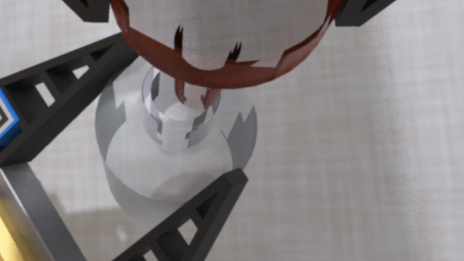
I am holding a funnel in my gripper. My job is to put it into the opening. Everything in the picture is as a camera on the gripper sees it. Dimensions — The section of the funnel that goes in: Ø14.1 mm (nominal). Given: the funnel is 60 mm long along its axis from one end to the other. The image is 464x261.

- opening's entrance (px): [181, 91]
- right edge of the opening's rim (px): [211, 97]
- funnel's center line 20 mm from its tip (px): [204, 55]
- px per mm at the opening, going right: 3.8
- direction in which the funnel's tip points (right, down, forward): [-0.04, 0.37, 0.93]
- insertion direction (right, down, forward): [-0.04, 0.37, 0.93]
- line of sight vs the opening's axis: 21°
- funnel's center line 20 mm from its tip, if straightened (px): [204, 55]
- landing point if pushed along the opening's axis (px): [193, 102]
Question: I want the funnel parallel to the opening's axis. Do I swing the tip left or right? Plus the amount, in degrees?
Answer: 0°
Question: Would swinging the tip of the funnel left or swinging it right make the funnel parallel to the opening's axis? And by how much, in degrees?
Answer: 0°
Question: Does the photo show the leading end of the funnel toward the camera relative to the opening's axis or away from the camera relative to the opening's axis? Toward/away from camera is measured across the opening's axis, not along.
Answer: toward
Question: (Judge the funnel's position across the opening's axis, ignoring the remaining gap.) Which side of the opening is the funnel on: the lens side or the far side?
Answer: the lens side
